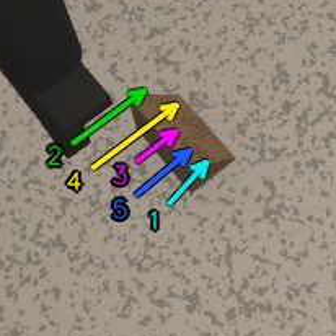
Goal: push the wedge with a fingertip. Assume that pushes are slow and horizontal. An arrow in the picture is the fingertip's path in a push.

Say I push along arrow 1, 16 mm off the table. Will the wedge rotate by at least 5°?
Yes
